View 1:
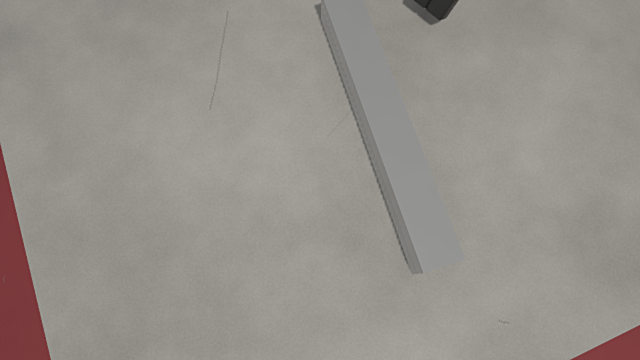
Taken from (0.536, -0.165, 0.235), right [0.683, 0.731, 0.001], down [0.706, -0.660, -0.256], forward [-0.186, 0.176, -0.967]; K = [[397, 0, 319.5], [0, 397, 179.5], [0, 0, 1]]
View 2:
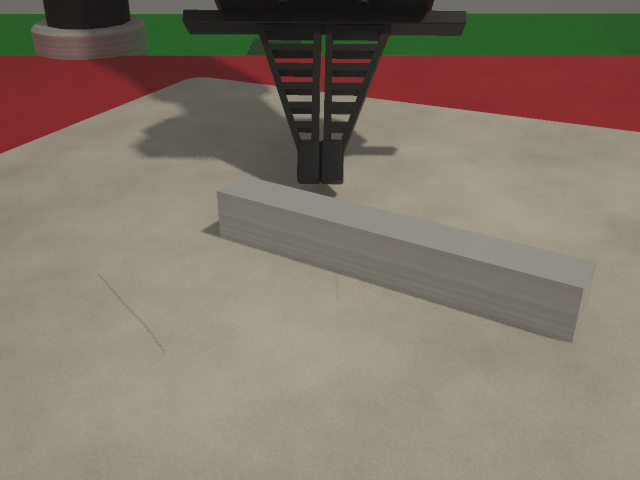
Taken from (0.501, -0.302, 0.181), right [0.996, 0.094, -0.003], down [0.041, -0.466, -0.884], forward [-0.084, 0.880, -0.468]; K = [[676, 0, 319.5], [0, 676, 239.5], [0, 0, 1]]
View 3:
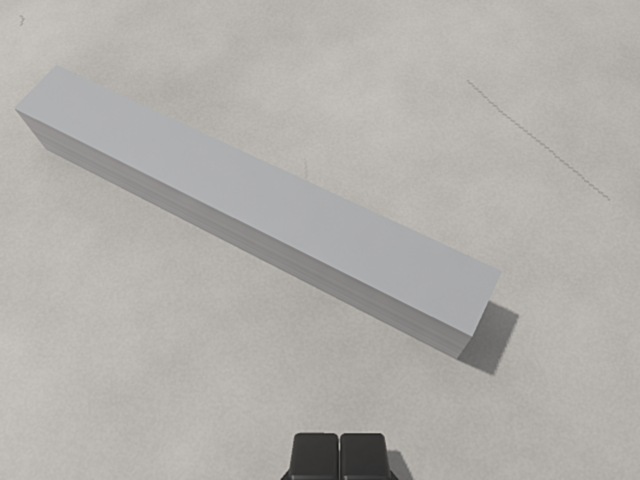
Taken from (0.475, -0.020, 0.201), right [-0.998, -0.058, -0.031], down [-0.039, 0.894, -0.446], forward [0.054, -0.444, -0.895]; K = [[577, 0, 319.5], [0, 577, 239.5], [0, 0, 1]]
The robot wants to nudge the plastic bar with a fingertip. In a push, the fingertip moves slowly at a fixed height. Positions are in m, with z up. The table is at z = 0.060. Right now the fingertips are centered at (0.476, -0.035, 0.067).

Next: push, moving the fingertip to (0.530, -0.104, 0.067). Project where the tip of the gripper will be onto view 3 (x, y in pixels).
(155, 175)

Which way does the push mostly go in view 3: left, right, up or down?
up

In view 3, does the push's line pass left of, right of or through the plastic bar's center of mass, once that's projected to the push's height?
Left of it

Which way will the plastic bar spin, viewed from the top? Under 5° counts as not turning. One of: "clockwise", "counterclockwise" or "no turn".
clockwise
